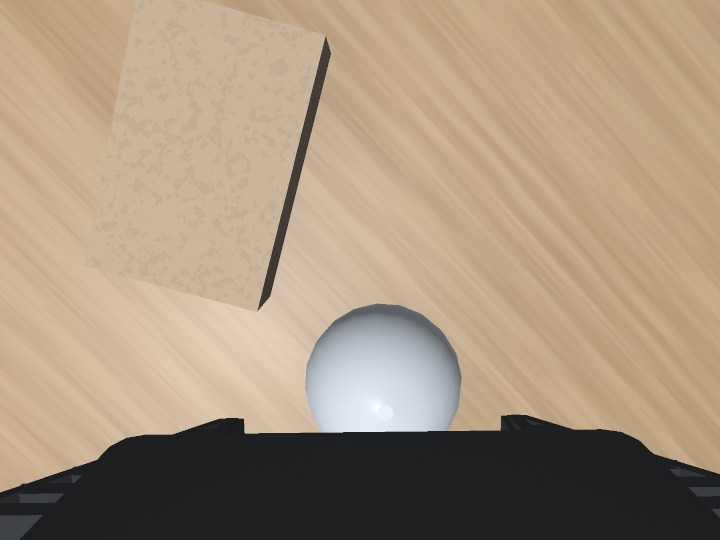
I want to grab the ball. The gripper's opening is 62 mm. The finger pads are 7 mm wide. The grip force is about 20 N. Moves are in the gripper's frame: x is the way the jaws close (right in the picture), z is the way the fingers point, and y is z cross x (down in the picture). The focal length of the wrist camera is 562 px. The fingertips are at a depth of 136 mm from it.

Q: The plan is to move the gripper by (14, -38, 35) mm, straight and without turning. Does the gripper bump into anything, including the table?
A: No

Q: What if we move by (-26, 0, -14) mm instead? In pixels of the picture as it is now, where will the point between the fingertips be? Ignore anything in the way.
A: (255, 458)

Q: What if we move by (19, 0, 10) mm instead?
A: (446, 412)

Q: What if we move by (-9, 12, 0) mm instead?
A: (335, 475)

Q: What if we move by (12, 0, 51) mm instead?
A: (408, 362)

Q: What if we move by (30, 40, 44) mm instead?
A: (464, 484)

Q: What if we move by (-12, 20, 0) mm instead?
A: (327, 507)

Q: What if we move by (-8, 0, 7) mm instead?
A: (339, 419)
